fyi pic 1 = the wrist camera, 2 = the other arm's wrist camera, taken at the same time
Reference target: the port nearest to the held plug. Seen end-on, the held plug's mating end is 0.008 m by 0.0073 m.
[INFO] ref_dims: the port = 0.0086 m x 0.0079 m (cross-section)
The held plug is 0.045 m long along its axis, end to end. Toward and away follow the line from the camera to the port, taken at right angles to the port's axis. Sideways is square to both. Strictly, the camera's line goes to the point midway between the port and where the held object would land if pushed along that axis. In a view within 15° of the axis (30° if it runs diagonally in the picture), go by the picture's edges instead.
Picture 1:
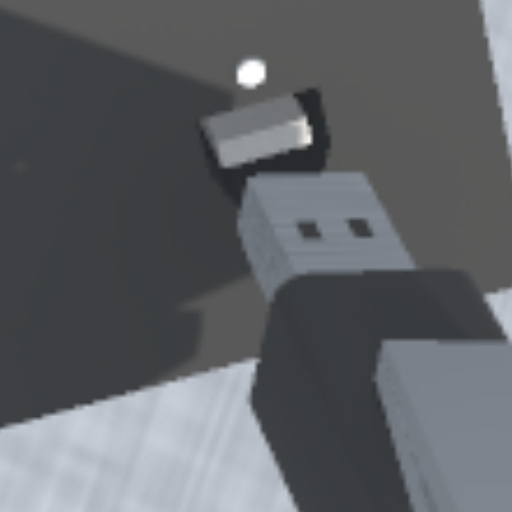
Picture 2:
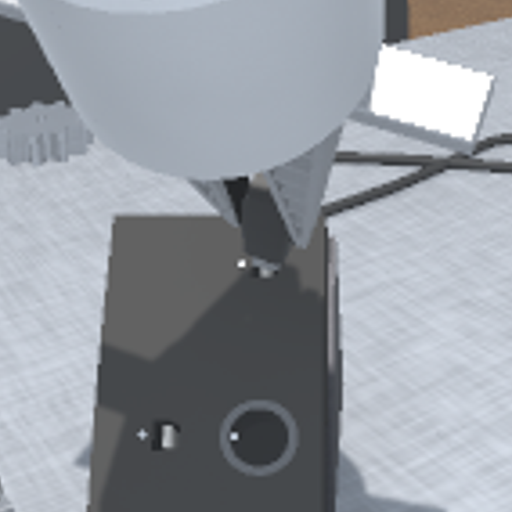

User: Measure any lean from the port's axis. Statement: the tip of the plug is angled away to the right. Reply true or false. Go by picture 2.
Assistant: false
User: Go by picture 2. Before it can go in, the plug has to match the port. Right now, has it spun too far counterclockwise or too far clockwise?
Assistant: clockwise
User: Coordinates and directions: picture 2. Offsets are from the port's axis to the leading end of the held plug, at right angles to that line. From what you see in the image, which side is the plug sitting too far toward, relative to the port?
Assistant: The right
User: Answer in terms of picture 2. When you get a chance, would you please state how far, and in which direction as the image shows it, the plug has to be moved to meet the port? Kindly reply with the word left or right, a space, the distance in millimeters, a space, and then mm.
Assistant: left 1.8 mm
